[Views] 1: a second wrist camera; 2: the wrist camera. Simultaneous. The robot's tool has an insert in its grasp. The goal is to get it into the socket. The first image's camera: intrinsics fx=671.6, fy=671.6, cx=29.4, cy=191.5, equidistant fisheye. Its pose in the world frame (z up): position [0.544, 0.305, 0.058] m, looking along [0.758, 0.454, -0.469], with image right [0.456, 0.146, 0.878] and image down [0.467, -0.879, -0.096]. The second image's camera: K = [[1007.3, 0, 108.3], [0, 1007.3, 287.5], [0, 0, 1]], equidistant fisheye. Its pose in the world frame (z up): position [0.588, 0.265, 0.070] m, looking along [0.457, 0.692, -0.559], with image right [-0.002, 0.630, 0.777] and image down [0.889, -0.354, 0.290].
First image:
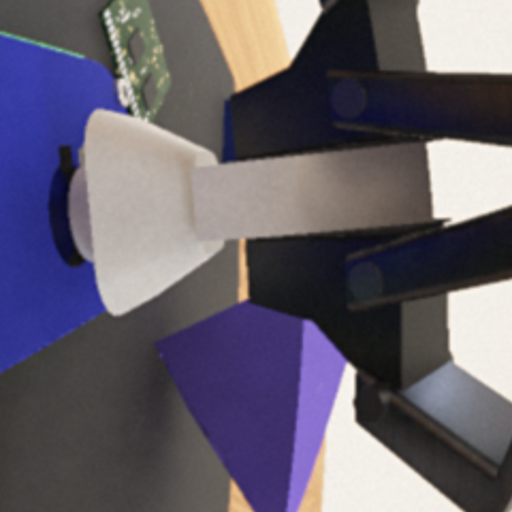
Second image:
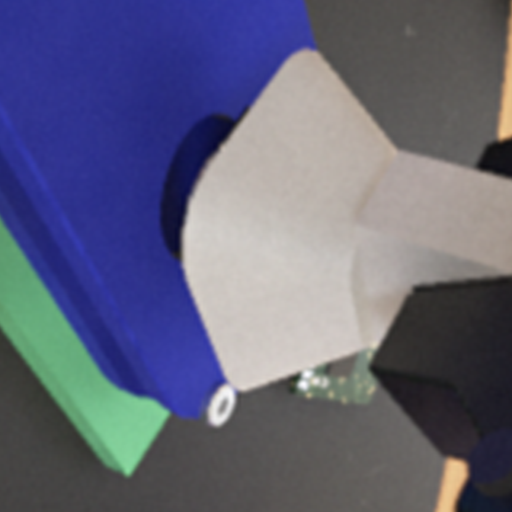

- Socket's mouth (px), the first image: [72, 214]
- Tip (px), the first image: [89, 213]
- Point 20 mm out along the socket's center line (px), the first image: [195, 203]
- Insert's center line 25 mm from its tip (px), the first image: [243, 198]
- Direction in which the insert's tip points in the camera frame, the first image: [-0.88, 0.10, 0.47]
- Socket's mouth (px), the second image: [205, 188]
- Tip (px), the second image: [224, 209]
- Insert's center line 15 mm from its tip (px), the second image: [345, 246]
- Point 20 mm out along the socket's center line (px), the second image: [370, 237]
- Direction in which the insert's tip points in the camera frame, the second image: [-0.78, -0.29, 0.56]
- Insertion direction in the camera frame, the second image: [-0.78, -0.29, 0.56]
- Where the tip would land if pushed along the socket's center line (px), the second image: [211, 205]
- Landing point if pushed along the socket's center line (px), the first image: [79, 214]
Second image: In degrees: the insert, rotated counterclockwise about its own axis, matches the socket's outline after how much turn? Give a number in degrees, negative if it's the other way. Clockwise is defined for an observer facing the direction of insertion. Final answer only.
2.3
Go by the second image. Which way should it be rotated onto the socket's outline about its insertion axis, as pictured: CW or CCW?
CCW
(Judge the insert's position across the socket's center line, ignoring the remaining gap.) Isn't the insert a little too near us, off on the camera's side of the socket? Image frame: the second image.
No
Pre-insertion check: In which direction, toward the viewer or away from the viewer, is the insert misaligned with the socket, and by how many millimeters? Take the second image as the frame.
Away from the viewer, 2.1 mm
